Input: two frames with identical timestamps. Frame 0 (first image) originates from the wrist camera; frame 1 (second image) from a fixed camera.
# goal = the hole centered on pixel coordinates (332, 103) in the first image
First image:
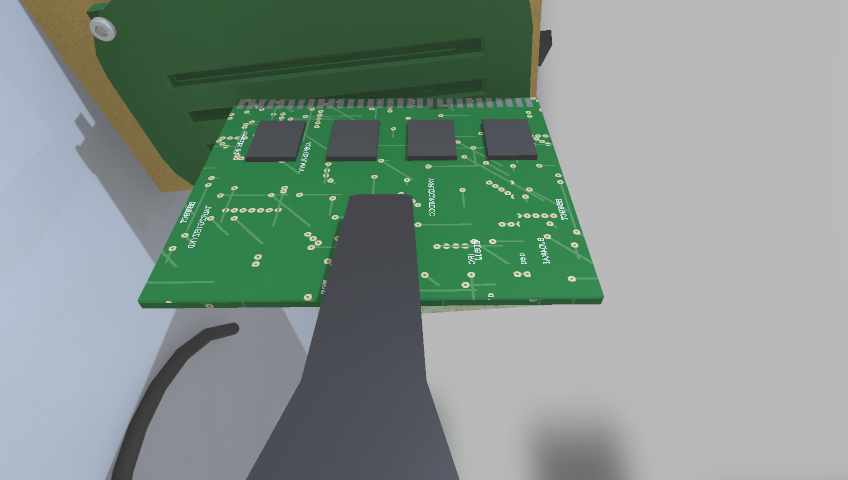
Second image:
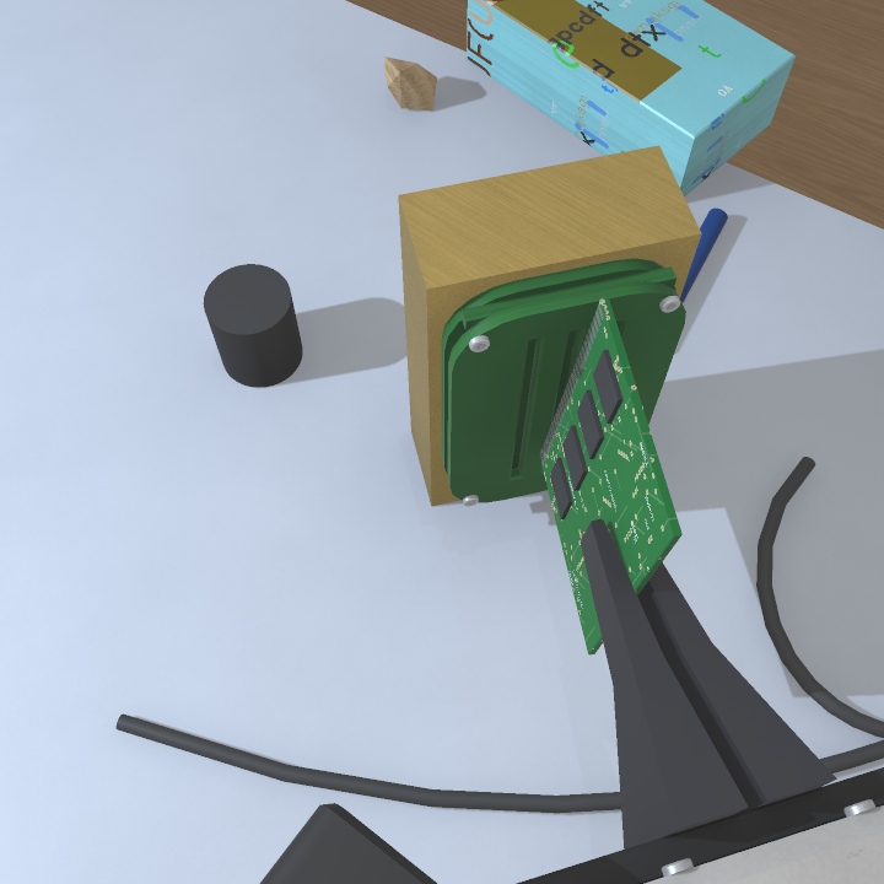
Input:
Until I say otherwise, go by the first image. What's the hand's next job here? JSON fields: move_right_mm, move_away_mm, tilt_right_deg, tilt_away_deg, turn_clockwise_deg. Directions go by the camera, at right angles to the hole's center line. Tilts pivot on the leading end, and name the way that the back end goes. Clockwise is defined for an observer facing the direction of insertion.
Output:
{"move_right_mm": -11.1, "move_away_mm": 3.1, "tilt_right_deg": 1, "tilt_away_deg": 5, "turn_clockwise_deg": -7}
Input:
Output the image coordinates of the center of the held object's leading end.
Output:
[387, 101]
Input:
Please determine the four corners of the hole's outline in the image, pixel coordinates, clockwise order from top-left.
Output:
[187, 113], [483, 81], [483, 92], [193, 123]
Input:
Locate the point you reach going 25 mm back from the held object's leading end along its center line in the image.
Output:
[381, 176]
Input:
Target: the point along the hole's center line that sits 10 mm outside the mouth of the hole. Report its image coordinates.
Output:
[326, 133]
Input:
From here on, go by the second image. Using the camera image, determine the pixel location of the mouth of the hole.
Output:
[561, 409]
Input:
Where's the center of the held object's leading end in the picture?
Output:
[569, 384]
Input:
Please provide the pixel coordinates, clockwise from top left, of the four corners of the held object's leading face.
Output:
[599, 300], [607, 299], [546, 451], [539, 451]
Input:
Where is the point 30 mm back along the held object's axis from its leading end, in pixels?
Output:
[602, 503]
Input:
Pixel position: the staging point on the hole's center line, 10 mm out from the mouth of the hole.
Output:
[574, 446]
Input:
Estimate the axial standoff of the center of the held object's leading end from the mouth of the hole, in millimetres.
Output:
0 mm
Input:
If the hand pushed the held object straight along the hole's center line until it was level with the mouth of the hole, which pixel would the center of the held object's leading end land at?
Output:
[569, 382]
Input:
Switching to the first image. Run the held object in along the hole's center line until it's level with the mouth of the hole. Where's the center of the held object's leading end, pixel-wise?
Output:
[387, 100]
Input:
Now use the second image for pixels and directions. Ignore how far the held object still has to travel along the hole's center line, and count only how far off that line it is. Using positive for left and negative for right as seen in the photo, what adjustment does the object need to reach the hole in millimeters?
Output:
+4 mm
